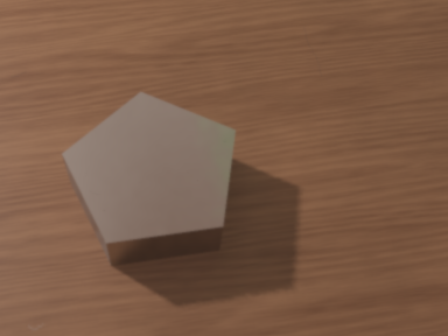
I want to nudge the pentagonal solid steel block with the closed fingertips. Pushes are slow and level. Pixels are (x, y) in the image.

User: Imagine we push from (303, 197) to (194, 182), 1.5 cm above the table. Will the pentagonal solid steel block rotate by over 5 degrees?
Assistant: No

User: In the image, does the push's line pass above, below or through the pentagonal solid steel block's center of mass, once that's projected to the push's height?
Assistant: Through it

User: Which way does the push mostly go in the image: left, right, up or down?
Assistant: left
